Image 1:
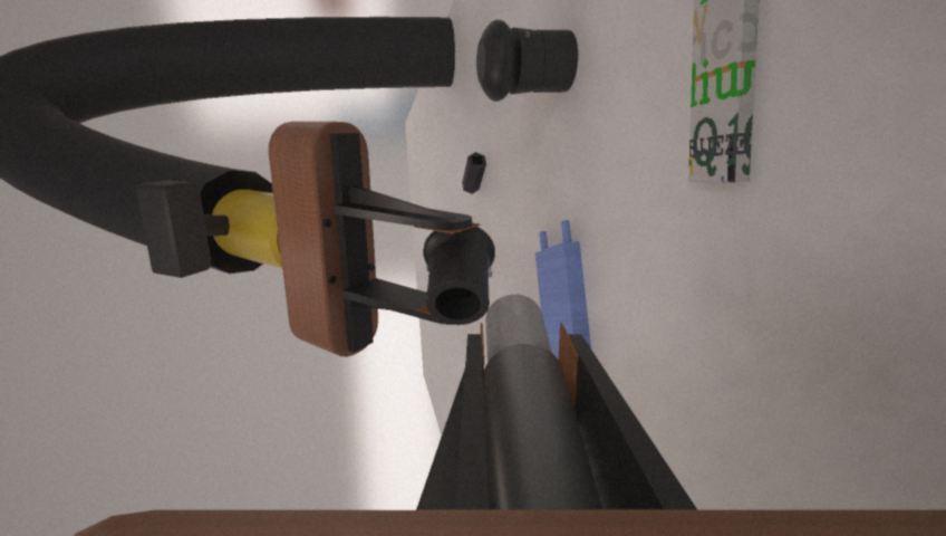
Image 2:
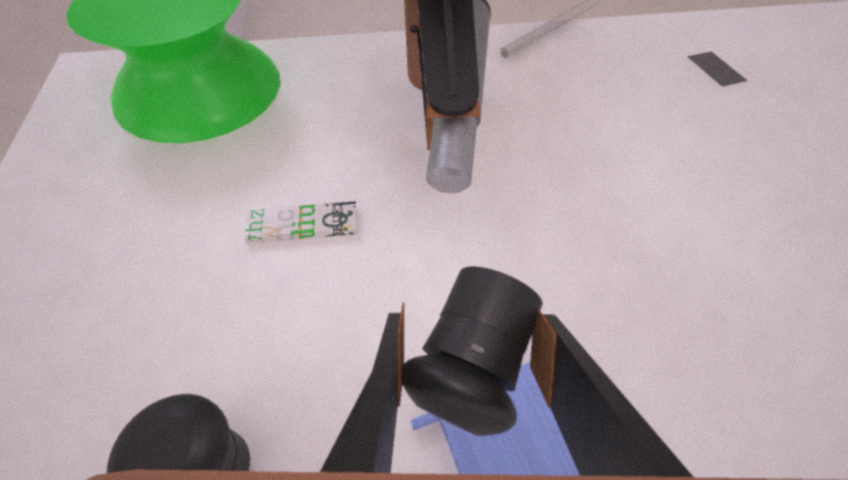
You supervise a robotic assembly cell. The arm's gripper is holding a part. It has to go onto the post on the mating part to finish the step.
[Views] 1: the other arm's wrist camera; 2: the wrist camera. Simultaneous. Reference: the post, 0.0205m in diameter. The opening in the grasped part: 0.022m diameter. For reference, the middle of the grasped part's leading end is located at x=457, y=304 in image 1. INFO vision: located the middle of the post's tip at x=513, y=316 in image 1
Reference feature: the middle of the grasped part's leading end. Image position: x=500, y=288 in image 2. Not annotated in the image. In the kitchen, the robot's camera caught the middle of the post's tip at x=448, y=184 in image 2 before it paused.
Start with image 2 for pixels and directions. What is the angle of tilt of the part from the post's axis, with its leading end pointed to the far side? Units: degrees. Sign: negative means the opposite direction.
1

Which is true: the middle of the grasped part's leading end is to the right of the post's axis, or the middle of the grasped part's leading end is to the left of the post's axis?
Right

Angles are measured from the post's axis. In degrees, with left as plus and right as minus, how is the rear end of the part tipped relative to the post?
+18°

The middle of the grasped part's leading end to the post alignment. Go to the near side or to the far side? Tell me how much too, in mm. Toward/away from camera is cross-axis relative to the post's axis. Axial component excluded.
20.7 mm to the far side

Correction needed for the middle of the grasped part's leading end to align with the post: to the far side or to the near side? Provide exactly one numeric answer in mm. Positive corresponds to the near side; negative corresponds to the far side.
-20.7

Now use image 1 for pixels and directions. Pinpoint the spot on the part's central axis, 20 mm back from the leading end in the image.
x=458, y=276

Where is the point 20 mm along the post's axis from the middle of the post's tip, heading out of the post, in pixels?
x=509, y=292

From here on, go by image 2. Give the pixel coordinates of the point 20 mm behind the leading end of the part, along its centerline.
x=478, y=340

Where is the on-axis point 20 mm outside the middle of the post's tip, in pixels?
x=443, y=224

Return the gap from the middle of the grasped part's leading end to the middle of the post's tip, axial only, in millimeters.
52.2

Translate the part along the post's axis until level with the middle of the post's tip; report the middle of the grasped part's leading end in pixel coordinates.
x=507, y=162

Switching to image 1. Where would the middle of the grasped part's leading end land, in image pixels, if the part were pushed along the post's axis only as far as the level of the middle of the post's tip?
x=453, y=368
